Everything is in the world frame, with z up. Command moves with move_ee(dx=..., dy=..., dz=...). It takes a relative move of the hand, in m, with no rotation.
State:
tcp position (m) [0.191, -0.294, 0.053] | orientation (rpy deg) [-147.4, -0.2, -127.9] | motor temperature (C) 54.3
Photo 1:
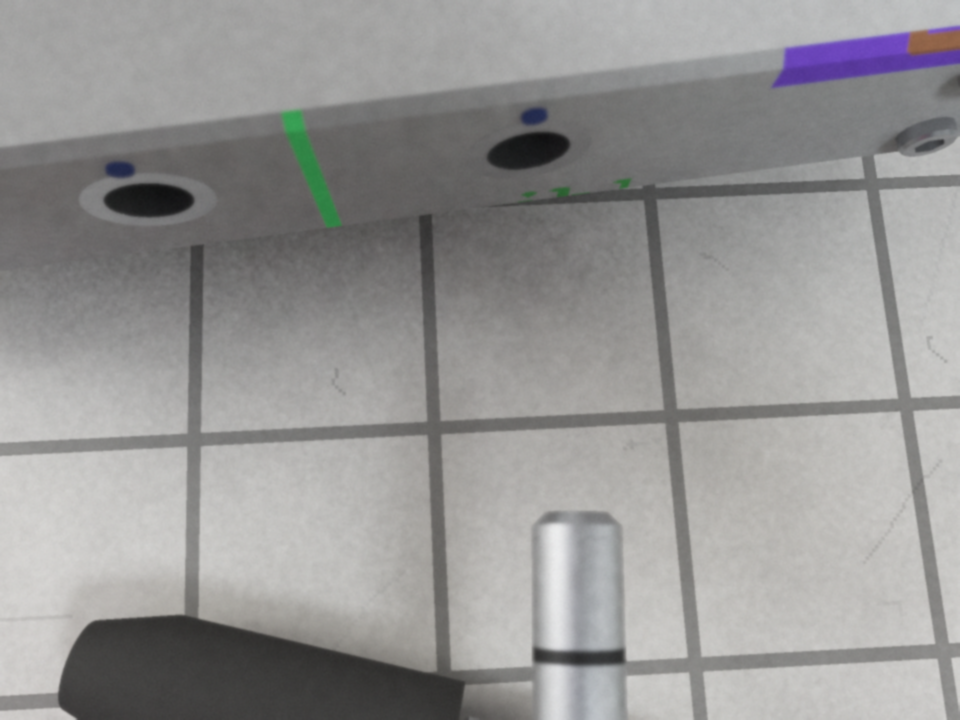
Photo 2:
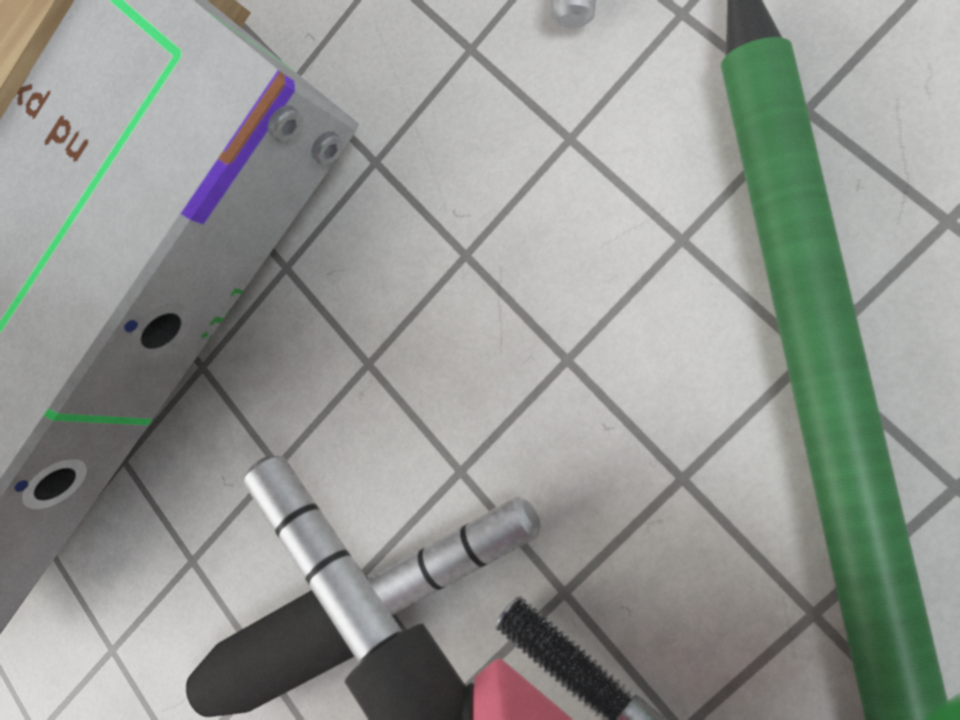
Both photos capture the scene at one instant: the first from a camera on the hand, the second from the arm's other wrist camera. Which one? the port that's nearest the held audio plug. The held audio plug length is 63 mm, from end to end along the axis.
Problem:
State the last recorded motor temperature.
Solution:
54.3 C
